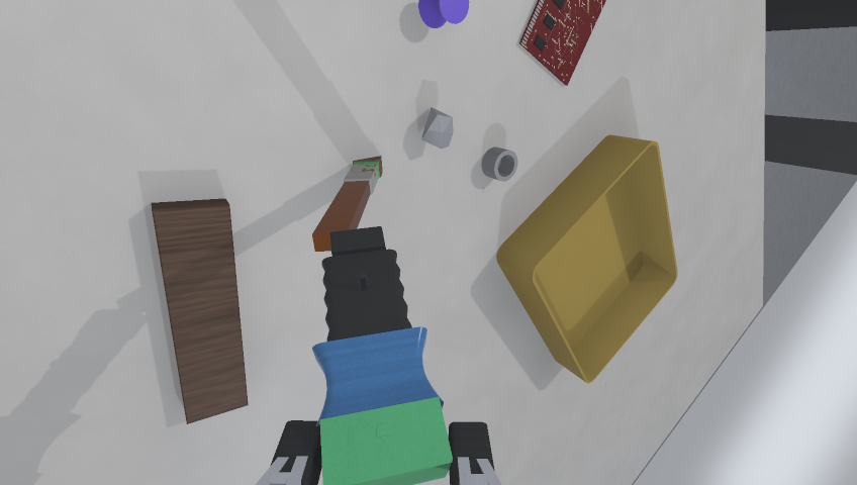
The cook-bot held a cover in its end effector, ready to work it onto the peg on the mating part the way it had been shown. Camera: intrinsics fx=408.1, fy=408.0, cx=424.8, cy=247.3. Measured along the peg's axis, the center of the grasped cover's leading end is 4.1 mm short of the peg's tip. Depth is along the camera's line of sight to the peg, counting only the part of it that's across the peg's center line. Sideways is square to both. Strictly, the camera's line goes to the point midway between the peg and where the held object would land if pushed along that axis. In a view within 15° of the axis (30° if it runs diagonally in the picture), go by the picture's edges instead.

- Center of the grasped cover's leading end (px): x=357, y=239
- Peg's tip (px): x=330, y=242
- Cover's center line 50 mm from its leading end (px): x=377, y=388
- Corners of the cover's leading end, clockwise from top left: x=329, y=231, x=381, y=225, x=382, y=247, x=333, y=253
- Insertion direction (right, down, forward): [0.00, -0.43, 0.90]
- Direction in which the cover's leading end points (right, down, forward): [-0.20, -0.78, 0.59]
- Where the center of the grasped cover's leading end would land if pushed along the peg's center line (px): x=359, y=234
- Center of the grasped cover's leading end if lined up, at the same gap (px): x=327, y=247
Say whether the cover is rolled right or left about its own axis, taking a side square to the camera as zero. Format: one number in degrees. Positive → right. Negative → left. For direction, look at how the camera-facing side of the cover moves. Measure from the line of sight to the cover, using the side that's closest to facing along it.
1
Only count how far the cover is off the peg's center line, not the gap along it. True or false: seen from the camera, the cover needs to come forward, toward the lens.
False
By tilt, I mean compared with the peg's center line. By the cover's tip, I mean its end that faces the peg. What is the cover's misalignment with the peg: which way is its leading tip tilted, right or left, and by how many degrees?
Left, 22 degrees
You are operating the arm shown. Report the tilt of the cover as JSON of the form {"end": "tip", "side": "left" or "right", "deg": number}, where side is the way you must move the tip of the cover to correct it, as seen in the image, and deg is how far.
{"end": "tip", "side": "right", "deg": 22}
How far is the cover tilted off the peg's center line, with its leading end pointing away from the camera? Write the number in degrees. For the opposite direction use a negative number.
-20
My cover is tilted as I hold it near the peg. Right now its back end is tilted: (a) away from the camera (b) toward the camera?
a
